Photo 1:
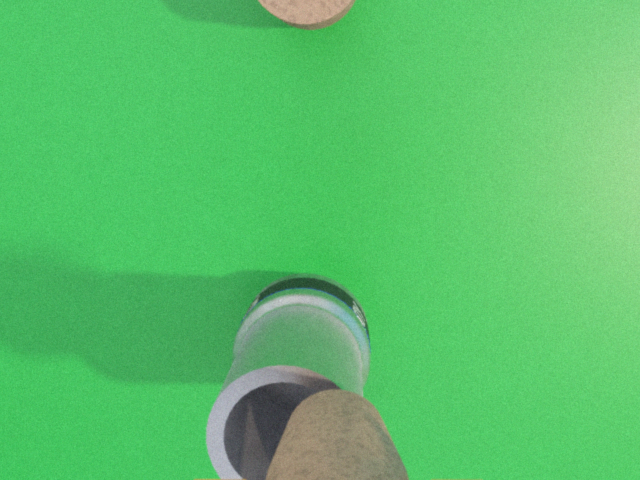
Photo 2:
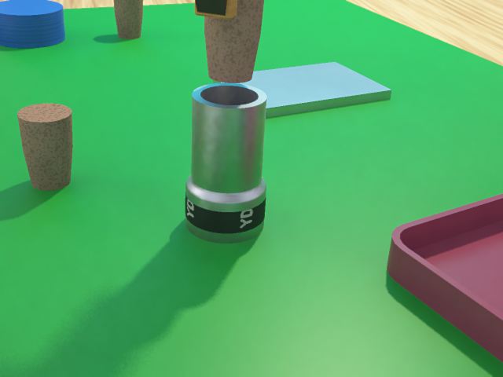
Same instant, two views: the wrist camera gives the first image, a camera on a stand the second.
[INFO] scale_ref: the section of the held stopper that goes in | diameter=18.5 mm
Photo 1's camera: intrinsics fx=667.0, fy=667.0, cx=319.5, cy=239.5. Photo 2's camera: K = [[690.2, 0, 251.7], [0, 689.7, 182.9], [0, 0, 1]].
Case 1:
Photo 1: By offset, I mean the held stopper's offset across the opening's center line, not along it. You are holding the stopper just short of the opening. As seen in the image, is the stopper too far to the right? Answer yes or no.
Yes
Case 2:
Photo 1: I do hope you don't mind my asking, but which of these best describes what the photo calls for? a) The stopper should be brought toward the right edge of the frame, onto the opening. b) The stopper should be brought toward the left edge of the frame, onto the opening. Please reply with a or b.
b
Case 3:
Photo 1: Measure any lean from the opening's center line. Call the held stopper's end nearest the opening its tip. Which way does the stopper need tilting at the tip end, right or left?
Right
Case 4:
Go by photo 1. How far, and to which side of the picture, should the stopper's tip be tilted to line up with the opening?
2° to the right
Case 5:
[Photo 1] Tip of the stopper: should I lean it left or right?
Right.
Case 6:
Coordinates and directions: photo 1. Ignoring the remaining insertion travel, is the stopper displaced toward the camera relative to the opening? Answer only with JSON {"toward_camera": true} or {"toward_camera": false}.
{"toward_camera": true}
